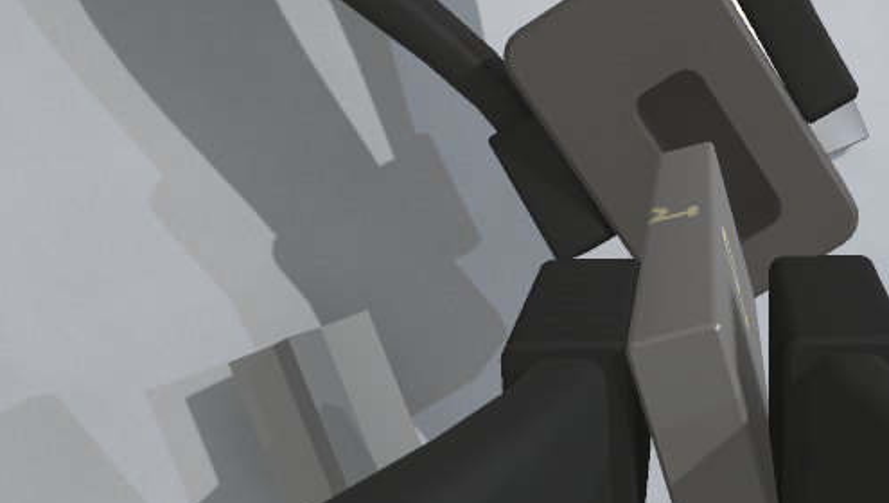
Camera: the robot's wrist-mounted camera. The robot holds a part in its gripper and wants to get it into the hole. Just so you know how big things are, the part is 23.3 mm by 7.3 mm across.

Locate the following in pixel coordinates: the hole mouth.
(708, 159)
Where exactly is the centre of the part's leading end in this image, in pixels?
(708, 230)
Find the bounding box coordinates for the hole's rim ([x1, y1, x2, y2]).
[625, 61, 789, 254]
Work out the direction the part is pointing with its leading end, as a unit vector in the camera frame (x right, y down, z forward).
[-0.05, -0.28, 0.96]
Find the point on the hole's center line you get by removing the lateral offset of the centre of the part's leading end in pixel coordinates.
(705, 195)
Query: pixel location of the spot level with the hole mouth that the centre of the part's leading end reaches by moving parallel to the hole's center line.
(710, 189)
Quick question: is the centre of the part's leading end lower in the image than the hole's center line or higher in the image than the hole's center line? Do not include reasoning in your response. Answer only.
lower
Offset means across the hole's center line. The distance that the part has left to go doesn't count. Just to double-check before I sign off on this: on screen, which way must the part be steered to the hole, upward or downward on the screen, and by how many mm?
Upward, 4.7 mm
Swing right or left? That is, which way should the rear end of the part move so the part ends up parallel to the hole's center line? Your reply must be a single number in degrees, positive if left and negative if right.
1
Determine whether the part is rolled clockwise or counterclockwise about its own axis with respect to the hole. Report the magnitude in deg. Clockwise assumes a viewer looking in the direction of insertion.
18° clockwise
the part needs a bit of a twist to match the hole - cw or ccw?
ccw
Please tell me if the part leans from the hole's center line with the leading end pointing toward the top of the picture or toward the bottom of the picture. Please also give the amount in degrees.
2° up
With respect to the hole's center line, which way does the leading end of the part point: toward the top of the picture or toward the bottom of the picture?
up
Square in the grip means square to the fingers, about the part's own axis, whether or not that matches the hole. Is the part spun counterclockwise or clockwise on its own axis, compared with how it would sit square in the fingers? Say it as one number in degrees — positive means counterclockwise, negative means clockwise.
14
